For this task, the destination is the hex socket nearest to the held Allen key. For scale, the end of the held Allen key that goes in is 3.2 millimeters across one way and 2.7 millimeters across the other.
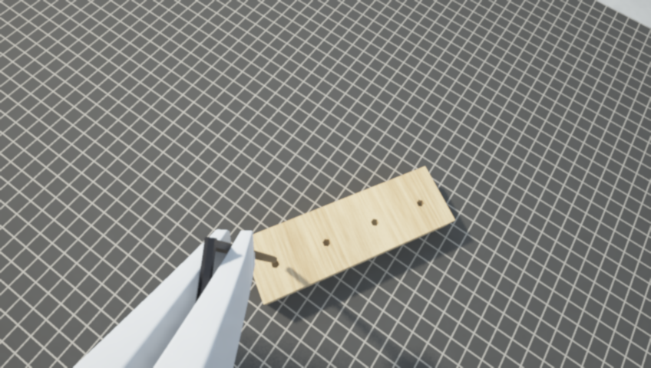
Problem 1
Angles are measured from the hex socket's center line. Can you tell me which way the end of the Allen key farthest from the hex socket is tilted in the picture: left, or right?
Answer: Left
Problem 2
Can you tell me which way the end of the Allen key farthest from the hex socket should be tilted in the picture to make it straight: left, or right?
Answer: Right
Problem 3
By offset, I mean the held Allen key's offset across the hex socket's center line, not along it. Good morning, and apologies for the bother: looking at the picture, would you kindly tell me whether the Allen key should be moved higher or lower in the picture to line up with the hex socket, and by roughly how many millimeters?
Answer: Lower, by 1.2 mm
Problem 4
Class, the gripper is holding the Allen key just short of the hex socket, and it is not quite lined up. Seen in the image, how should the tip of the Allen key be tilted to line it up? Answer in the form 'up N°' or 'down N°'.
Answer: down 4°
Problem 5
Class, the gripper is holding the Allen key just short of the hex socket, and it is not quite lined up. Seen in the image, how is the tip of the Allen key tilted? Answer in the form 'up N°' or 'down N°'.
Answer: up 4°
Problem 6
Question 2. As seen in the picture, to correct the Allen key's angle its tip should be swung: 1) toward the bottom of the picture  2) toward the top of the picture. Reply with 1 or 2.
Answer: 1
